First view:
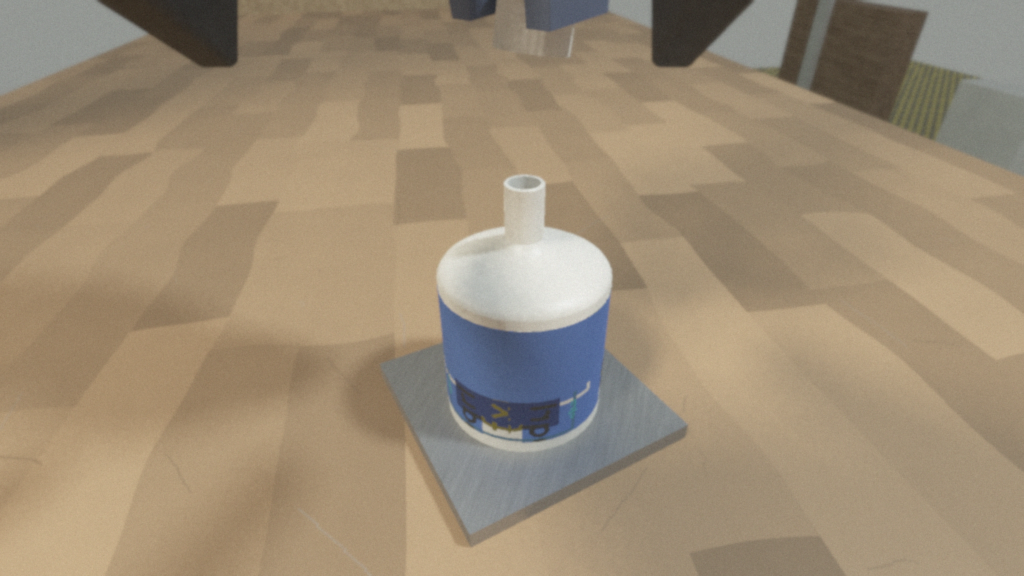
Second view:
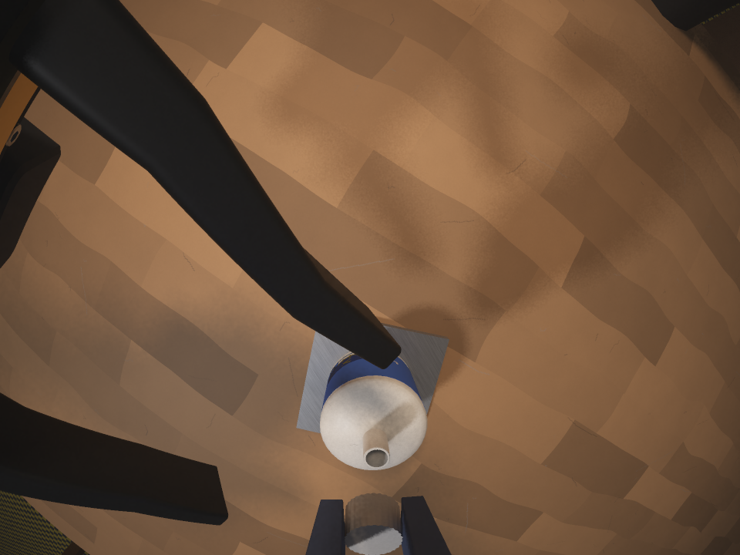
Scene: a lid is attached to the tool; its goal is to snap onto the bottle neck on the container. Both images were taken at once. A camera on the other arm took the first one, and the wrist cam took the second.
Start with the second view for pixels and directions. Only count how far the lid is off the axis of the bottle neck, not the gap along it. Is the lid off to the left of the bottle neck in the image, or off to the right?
It's off to the left.
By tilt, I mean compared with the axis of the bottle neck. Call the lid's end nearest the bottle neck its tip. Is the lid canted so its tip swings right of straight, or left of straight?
Right
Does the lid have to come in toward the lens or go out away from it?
out
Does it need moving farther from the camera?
Yes.
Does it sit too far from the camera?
No.
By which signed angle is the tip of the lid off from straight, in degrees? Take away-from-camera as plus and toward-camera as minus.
-9°
